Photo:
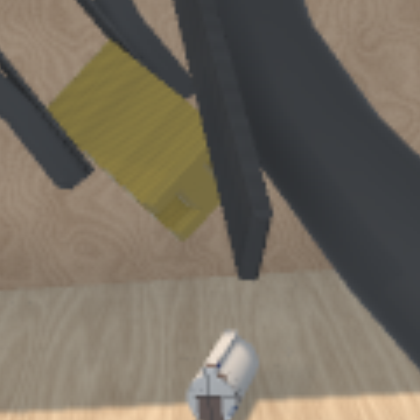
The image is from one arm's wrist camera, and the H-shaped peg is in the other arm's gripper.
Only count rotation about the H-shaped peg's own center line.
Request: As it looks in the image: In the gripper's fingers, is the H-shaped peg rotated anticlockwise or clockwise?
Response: anticlockwise
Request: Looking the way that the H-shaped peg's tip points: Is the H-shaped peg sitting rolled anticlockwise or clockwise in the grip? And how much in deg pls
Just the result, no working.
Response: clockwise, 15.9°
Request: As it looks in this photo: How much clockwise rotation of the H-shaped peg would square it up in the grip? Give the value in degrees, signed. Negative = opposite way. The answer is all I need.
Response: +15.9
